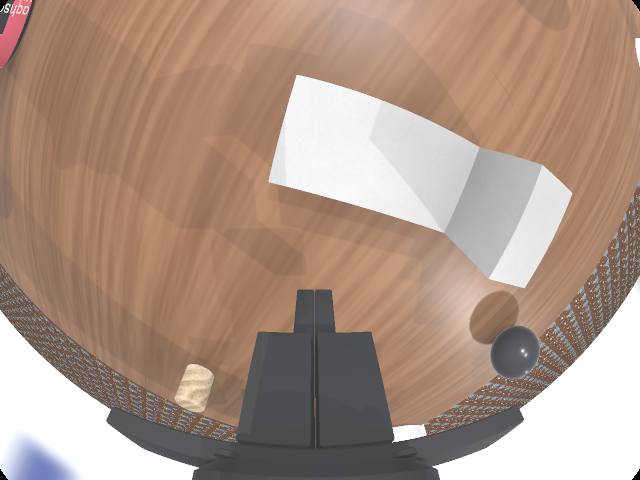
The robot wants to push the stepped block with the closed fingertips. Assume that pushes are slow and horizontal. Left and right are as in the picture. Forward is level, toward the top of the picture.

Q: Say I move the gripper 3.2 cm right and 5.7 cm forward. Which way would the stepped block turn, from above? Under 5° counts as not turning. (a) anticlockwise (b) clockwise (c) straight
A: b

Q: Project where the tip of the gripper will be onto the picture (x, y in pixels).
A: [403, 166]
